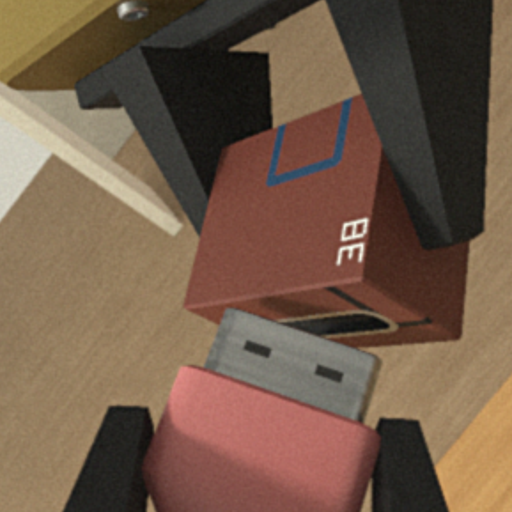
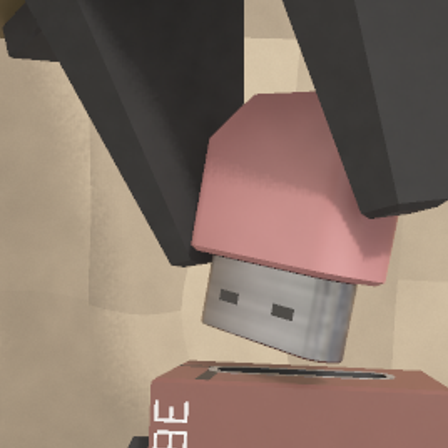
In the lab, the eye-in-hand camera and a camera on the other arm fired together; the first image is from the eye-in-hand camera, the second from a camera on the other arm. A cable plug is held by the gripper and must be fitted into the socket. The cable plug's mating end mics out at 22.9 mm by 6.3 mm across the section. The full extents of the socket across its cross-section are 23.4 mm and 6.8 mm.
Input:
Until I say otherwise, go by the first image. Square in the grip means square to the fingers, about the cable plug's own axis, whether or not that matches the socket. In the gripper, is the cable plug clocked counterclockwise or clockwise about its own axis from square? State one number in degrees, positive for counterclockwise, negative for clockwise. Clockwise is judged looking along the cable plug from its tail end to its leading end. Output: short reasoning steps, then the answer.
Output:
Across its leading end, its midline runs from (226, 309) to (382, 362)
Square in the fingers, that would run from (226, 309) to (382, 363)
So it's rolled about 2° counterclockwise
So: 2

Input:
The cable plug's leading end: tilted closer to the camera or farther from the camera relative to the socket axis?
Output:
Closer

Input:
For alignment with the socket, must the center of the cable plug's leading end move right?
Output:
Yes

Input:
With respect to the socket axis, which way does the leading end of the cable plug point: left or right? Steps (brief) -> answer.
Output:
Leading end at (303, 335)
20 mm back along its center line: (254, 477)
If it were straight, that would be at (277, 482)
The difference has a component of 23.4 px left
At about 7.72 px/mm, that's 23.4 / 7.72 = 3.0 mm
Its tail end leans asin(3.0 / 20) = 9° that way, so its leading end points right
So: Right

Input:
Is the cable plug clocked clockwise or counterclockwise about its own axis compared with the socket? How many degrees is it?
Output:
Clockwise, 44°

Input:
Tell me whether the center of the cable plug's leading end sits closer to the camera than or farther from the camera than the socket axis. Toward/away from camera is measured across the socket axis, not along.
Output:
Closer

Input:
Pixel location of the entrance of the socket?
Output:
(321, 326)

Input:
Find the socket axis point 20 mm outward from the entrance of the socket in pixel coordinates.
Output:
(299, 458)

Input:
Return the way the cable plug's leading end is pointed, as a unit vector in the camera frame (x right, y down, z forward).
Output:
[0.33, -0.89, 0.32]

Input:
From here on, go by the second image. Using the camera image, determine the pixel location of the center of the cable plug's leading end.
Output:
(266, 341)

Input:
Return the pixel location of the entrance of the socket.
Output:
(301, 372)

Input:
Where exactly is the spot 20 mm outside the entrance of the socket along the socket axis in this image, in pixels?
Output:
(307, 227)

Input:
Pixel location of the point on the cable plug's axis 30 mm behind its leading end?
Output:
(311, 101)

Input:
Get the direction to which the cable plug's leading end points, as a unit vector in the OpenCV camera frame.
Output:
[-0.19, 0.98, 0.09]

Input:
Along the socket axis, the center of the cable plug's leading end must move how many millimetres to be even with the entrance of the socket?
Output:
4.7 mm

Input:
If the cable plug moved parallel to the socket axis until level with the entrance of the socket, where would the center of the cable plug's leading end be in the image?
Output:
(265, 378)

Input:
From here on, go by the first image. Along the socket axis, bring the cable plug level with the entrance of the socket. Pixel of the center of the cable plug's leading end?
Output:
(308, 304)
